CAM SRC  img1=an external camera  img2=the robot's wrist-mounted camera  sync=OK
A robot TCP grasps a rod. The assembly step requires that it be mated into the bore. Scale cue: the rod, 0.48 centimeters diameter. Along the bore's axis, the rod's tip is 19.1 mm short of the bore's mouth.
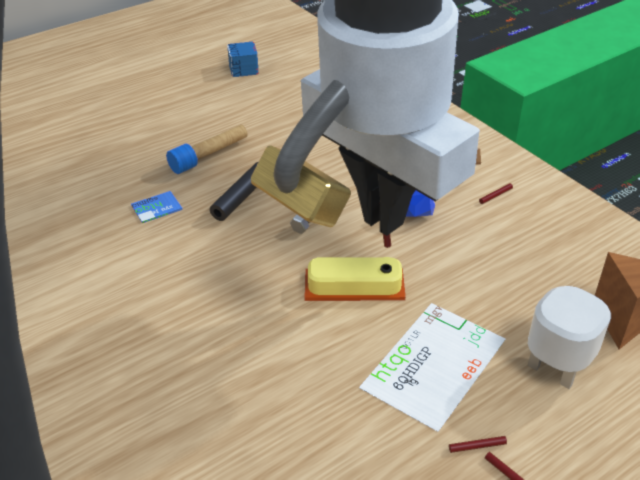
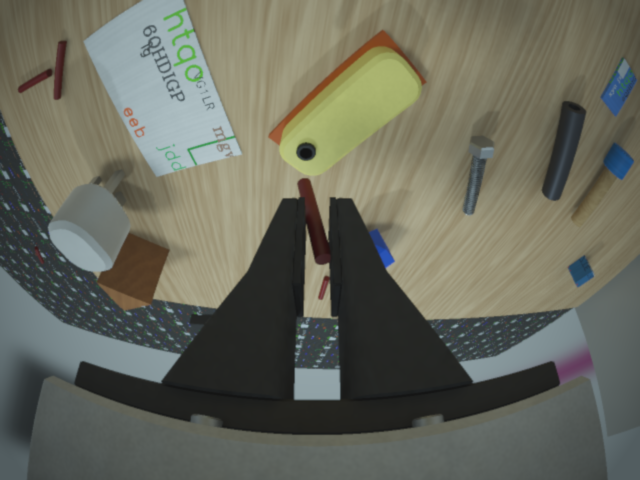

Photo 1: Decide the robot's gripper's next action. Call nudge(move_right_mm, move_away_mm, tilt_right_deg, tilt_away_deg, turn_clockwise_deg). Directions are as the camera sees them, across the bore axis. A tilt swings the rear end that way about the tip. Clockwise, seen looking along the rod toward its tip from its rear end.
nudge(-0.1, 0.0, 8, -7, 0)
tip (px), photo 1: [387, 245]
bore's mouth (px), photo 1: [386, 267]
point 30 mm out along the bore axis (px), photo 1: [388, 232]
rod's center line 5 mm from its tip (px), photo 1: [387, 239]
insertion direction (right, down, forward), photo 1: [0.00, 0.75, 0.66]
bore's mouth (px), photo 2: [306, 153]
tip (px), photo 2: [304, 183]
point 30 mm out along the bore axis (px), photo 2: [303, 205]
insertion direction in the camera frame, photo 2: [0.00, -0.77, 0.64]
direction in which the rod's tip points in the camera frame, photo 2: [-0.19, -0.75, 0.63]
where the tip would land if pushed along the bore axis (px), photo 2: [305, 153]
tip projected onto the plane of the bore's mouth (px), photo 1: [386, 267]
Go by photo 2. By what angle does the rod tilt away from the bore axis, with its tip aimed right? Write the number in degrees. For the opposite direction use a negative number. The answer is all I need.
-11
